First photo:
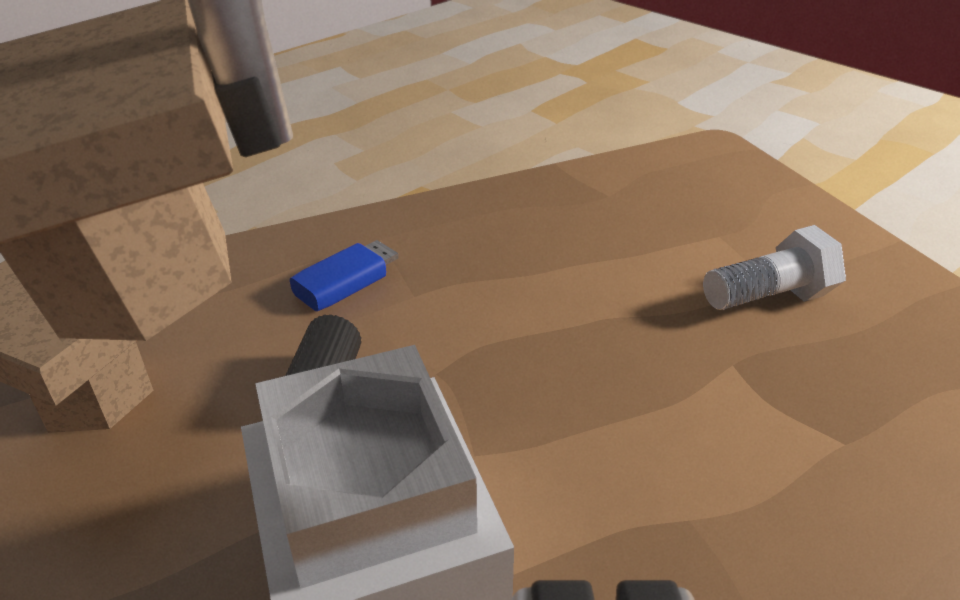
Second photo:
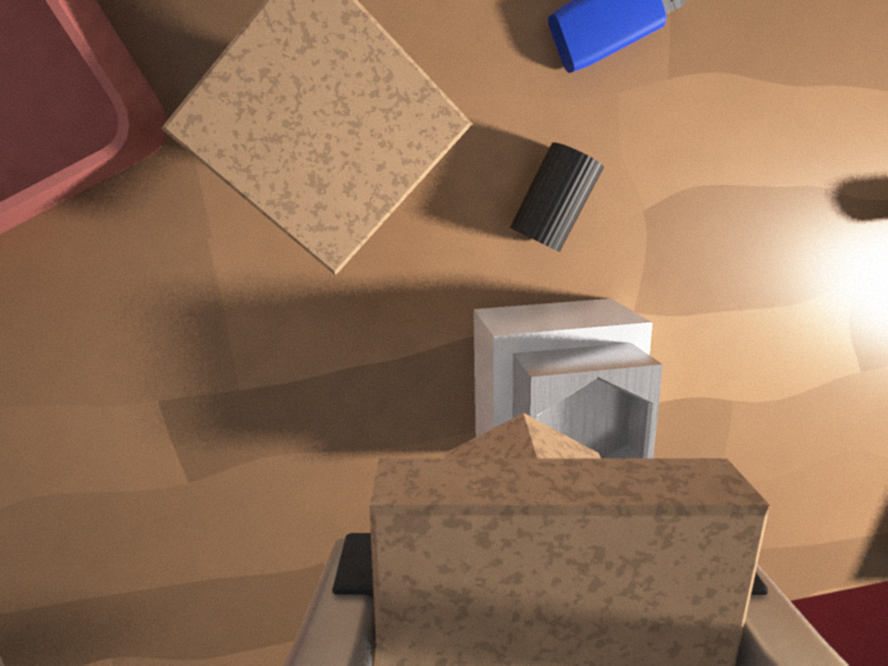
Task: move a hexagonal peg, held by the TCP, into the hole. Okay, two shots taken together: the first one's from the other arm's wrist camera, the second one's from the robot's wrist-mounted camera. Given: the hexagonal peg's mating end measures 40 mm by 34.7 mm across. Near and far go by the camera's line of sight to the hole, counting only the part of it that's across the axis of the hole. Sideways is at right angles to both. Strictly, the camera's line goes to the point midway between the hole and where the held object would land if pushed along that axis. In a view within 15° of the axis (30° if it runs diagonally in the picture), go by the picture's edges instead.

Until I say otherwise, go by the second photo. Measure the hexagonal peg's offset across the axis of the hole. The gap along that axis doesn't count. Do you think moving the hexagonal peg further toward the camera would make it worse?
Yes

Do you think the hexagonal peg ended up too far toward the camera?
Yes

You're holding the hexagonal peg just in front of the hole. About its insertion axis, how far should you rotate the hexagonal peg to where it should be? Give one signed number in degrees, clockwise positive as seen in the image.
-2°

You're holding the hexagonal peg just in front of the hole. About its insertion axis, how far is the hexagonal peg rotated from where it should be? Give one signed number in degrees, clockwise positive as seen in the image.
+2°

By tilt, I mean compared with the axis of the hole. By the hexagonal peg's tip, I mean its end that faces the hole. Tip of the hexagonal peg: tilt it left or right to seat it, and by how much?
Left by 7°

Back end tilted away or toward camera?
toward

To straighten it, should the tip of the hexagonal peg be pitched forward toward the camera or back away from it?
The tip should be pitched forward toward the camera.

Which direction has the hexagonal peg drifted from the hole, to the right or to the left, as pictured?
It has drifted to the left.

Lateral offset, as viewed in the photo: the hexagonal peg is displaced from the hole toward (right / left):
Left
